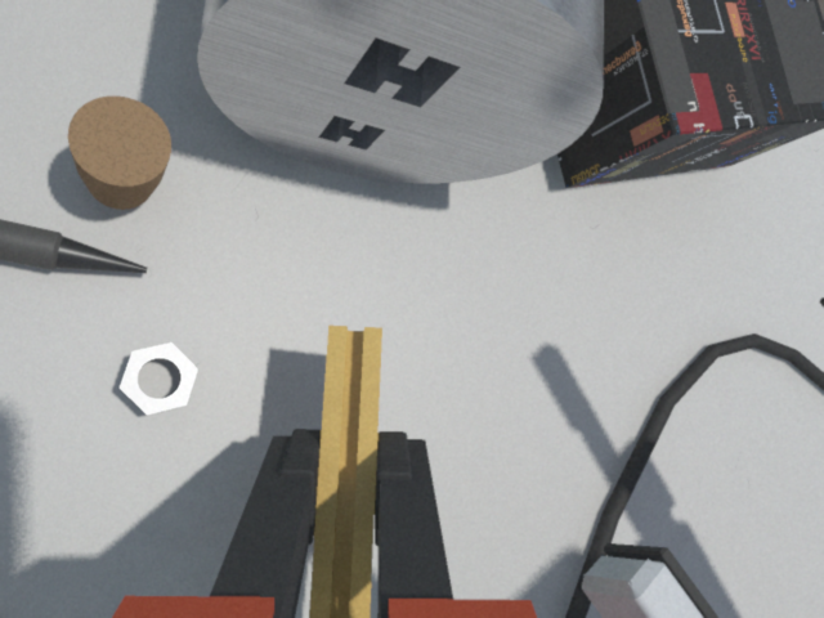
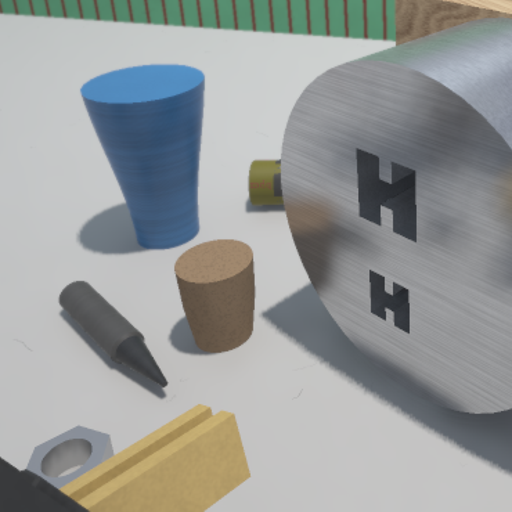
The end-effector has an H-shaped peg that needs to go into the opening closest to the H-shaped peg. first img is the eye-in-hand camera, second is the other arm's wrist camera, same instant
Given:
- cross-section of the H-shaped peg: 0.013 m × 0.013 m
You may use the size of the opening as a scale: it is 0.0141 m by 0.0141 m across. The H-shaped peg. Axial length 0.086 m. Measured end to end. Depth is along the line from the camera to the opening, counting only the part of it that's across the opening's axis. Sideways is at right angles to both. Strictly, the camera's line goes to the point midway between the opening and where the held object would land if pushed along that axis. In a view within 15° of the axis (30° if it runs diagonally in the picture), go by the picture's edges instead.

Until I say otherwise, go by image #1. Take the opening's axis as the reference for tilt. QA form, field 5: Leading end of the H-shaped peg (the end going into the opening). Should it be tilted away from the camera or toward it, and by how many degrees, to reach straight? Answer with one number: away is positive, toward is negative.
-5°
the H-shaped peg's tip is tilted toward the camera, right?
no
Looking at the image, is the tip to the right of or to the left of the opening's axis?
right
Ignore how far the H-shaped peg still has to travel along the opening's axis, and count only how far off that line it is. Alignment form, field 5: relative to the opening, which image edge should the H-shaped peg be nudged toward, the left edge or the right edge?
Left edge
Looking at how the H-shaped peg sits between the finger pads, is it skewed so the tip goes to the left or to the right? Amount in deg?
right, 1°
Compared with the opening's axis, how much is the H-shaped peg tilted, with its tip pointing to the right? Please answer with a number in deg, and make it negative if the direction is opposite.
-2
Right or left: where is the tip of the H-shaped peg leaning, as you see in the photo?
left
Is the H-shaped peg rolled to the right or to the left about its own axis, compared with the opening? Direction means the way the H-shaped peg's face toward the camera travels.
left
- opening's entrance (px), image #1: [351, 133]
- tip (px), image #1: [356, 332]
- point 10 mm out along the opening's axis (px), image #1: [347, 168]
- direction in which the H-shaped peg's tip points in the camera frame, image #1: [0.03, -0.96, 0.27]
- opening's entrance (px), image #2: [389, 301]
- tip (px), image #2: [224, 439]
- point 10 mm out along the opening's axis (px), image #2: [362, 321]
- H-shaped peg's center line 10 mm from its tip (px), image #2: [177, 470]
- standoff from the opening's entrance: 53.8 mm
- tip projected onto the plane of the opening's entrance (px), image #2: [404, 302]
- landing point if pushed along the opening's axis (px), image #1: [373, 135]
